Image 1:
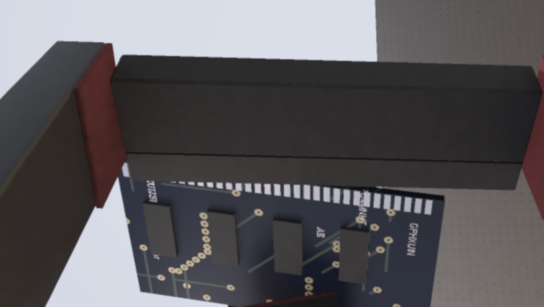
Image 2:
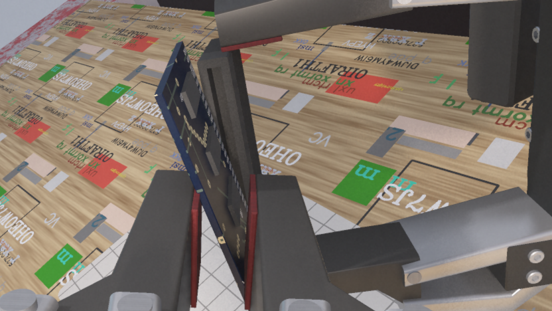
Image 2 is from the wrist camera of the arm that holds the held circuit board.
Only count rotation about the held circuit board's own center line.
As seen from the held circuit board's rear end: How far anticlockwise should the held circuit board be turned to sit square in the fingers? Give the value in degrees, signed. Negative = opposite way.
-22
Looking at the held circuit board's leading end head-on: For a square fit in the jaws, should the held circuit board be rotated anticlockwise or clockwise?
Anticlockwise
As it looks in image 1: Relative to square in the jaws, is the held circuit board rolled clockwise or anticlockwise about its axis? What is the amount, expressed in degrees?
Clockwise, 22°
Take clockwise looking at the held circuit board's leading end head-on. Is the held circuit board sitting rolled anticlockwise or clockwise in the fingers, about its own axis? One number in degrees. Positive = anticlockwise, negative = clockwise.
-22
